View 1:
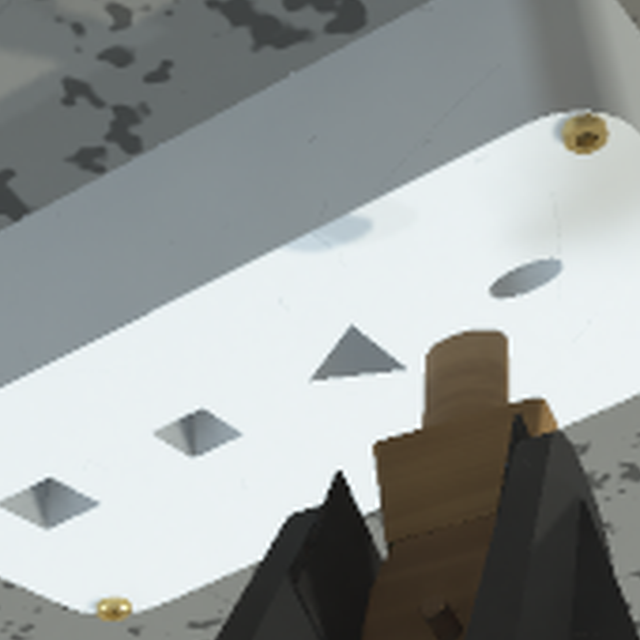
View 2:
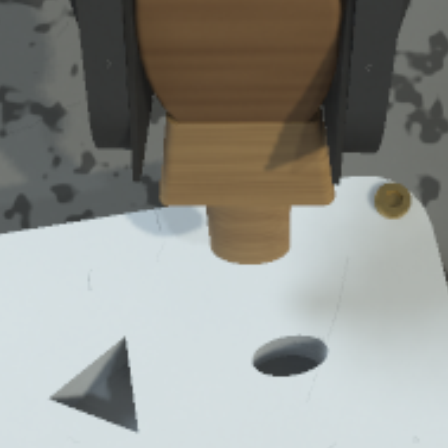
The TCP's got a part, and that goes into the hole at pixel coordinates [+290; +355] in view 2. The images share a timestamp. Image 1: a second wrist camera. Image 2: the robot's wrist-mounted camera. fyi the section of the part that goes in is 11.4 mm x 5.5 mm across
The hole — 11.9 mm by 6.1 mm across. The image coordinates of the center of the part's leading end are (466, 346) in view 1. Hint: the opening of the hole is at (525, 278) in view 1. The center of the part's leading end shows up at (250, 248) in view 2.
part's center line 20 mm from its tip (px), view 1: (465, 459)
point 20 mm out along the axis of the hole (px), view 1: (547, 395)
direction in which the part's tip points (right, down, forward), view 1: [-0.07, -0.65, 0.76]
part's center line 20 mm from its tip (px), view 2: (246, 167)
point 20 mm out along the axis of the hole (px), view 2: (298, 327)
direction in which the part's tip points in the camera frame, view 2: [0.03, 0.57, 0.82]
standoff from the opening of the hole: 17.0 mm
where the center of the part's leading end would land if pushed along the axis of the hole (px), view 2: (248, 279)
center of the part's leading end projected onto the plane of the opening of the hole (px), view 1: (451, 245)
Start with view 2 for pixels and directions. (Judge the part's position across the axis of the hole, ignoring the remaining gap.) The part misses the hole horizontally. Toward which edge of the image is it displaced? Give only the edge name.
left
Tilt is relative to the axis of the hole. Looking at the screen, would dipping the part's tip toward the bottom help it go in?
No
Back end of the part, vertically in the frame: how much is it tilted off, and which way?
14°, up
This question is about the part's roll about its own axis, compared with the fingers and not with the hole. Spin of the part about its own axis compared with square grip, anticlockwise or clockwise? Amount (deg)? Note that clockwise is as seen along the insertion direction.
0 deg
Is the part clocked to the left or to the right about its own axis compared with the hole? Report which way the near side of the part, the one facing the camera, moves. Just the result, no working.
left
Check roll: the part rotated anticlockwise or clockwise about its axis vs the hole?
clockwise
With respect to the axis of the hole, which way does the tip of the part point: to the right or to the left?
right
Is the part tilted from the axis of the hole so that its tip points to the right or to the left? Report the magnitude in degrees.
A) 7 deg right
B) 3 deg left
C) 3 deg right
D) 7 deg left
C
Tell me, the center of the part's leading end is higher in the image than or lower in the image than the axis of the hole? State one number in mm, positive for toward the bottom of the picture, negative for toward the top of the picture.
-12.0
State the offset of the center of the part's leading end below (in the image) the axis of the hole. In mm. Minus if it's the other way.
-12.0
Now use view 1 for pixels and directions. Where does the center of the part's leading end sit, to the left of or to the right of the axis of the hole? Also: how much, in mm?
9.3 mm left
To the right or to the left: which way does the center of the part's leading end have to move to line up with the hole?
right
